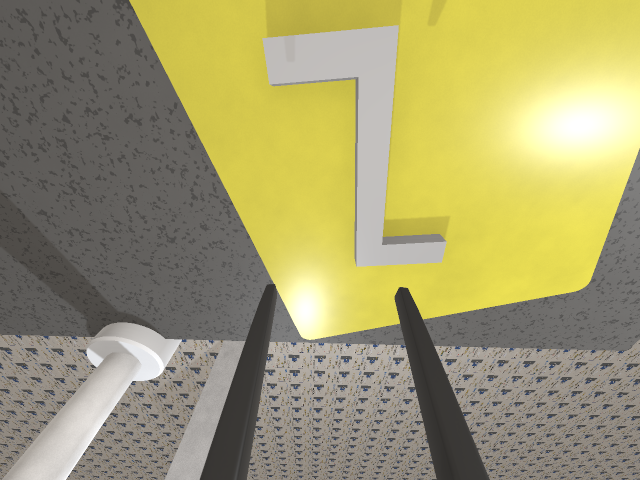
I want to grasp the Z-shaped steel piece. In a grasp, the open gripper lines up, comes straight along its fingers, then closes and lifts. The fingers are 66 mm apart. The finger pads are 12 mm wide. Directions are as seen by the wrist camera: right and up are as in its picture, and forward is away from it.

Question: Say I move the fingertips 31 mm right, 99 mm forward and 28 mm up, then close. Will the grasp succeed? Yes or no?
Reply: No
